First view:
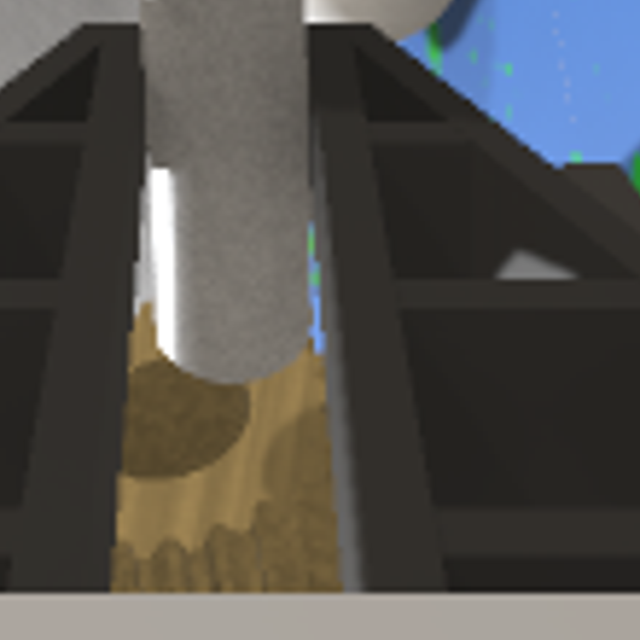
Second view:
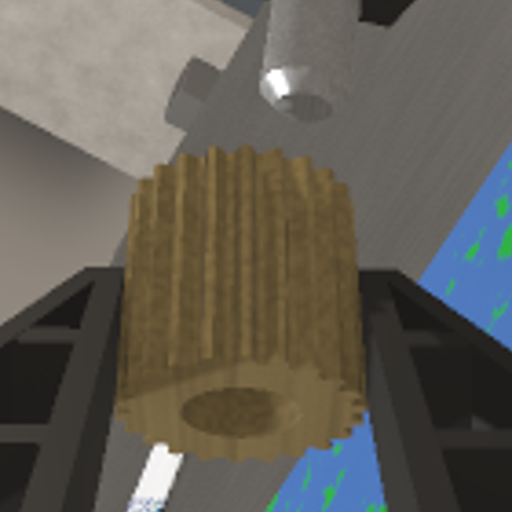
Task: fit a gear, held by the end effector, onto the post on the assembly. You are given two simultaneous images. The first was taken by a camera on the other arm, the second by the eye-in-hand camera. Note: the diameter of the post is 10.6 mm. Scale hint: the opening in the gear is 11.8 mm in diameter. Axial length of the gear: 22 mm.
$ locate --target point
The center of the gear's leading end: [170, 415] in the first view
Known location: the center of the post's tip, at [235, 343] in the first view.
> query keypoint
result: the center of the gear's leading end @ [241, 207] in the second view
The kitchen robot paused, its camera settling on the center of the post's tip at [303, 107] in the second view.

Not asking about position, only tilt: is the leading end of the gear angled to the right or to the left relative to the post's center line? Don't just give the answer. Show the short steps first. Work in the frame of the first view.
Leading end at [170, 415]
10 mm back along its center line: [192, 536]
If it were straight, that would be at [175, 525]
The difference has a component of 16.6 px to the right
At about 13.85 px/mm, that's 16.6 / 13.85 = 1.2 mm
Its tail end leans asin(1.2 / 10) = 7° that way, so its leading end points to the left
=> left
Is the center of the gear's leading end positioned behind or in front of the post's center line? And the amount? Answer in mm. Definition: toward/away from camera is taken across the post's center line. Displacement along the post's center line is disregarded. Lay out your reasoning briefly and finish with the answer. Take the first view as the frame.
The first view: leading end at [170, 415], post at [235, 343]
The second view: leading end at [241, 207], post at [303, 107]
Let g be the gap along the axis, d the offset away from the first view's camera, and s the offset to the right in the first view
s ≈ -4.7 mm
In the first view it looks 4.3 mm out along the axis: 0.71 g - 0.7 d - 0.02 s = 4.3
In the second view it looks 11.6 mm out along the axis: 0.87 g + 0.48 d + 0.08 s = 11.6
Solving: g = 11.0 mm, d = 5.1 mm
=> behind, 5.1 mm
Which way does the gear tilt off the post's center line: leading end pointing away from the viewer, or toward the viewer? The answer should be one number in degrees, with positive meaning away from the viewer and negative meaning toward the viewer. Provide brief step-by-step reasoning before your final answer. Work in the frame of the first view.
Leading end at [170, 415]
10 mm back along its center line: [192, 536]
If it were straight, that would be at [175, 525]
The difference has a component of 13.3 px toward the viewer
At about 12.27 px/mm, that's 13.3 / 12.27 = 1.1 mm
Its tail end leans asin(1.1 / 10) = 6° that way, so its leading end points away from the viewer
=> 6
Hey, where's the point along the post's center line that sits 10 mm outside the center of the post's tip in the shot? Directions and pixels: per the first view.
[239, 461]
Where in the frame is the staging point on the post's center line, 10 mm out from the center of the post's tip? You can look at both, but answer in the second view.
[293, 189]
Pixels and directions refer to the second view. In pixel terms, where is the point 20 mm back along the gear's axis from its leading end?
[240, 391]
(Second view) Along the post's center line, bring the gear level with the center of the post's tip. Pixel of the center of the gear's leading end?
[254, 119]
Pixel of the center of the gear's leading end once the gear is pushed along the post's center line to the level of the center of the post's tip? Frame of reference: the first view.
[164, 289]
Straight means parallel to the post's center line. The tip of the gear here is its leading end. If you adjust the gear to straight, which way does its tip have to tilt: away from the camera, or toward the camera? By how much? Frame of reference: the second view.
Toward the camera, 5 degrees
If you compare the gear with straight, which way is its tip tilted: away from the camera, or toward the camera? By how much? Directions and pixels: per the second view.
Away from the camera, 5 degrees
